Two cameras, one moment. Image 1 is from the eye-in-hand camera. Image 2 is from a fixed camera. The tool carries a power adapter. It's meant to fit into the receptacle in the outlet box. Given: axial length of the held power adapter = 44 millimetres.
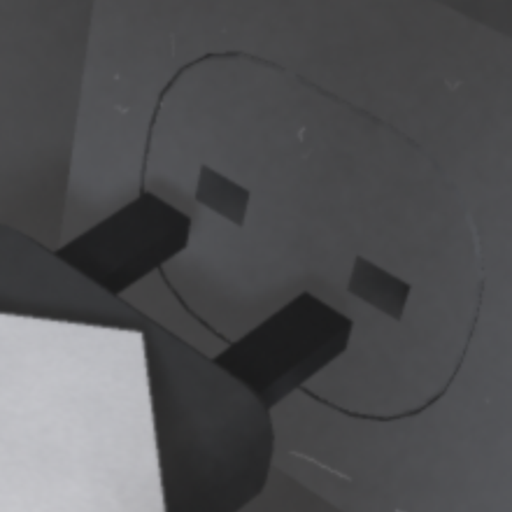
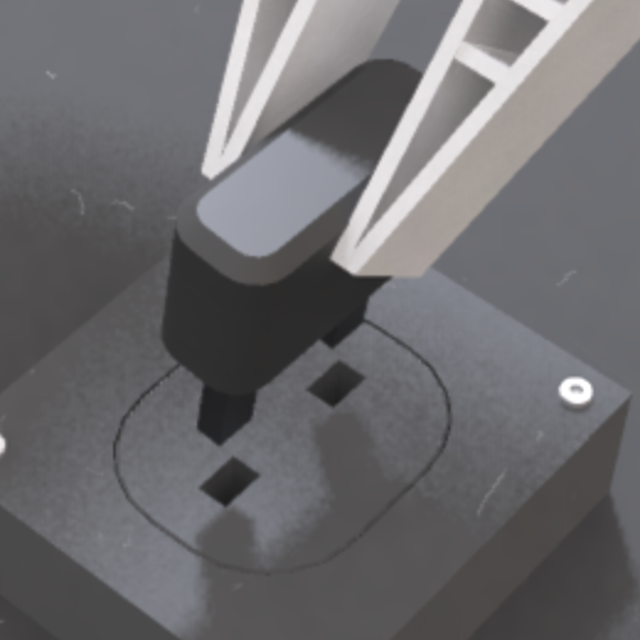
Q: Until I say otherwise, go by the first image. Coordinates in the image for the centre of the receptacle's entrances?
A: (298,240)
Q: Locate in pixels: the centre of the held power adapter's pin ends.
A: (247,266)
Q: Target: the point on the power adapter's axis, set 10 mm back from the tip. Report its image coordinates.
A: (186,309)
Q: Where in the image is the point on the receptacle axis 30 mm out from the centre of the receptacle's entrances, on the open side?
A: (118,348)
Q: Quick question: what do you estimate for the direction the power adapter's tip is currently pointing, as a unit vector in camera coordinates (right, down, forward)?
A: [0.72, -0.52, 0.47]
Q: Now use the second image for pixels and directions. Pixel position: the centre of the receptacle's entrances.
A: (283,431)
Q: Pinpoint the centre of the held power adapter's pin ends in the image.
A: (280,377)
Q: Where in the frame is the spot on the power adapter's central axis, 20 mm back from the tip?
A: (299,283)
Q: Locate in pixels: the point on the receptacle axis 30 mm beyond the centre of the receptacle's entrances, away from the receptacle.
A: (292,281)
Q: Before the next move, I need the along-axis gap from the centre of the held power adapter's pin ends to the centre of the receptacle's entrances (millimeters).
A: 10
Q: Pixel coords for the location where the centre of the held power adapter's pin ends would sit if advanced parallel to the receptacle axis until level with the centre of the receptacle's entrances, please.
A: (278,424)
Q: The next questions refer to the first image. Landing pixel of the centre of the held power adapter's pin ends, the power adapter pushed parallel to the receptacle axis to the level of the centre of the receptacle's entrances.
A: (303,232)
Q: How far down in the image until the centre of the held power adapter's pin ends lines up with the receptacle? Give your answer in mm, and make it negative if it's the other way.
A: 0
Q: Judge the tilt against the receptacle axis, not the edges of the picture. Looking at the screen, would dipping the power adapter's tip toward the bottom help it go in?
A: Yes
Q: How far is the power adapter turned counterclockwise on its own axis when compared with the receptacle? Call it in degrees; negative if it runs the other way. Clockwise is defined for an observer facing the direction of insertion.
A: -1
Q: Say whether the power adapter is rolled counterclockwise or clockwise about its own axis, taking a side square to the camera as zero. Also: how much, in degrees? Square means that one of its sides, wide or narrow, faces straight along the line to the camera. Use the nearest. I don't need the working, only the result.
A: 32° counterclockwise
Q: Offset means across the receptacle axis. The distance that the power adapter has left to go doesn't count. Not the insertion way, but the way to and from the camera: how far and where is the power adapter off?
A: 1 mm too close to the camera
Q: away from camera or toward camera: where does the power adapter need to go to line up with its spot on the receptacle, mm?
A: away from camera, 1 mm
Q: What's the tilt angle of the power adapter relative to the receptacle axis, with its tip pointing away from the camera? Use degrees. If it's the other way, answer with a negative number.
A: -5
